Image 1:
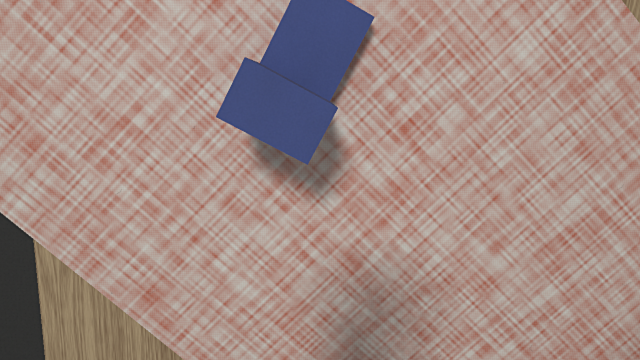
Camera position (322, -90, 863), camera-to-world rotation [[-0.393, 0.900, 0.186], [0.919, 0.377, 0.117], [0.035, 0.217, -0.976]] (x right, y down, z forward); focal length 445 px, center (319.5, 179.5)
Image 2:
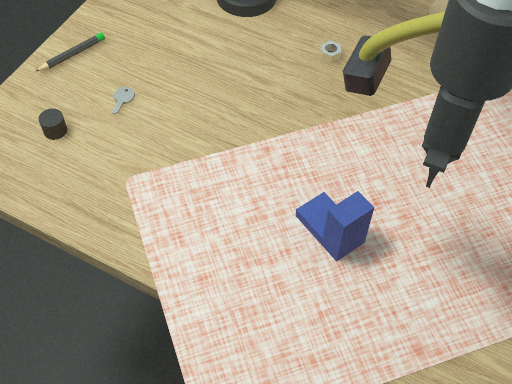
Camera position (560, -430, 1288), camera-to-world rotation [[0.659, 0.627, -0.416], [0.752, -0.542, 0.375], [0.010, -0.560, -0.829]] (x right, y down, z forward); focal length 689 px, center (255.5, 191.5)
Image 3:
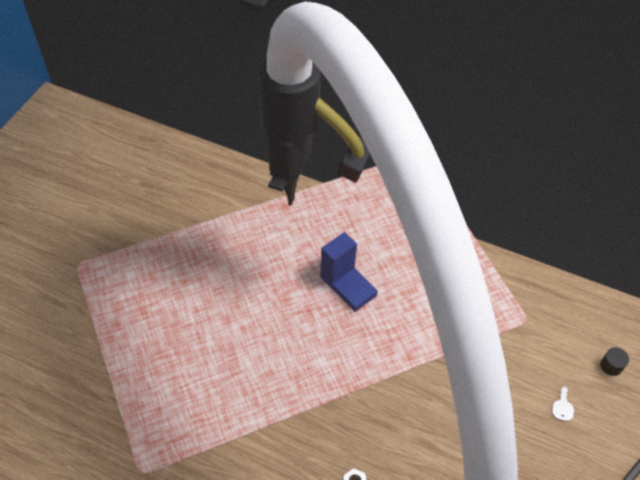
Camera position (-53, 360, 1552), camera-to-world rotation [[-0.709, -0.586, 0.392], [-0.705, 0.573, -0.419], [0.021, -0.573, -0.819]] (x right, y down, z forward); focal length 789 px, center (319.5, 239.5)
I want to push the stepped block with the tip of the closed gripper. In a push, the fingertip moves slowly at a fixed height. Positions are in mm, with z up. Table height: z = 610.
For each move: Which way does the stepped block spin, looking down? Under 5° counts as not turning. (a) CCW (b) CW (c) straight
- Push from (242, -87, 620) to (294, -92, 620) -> c
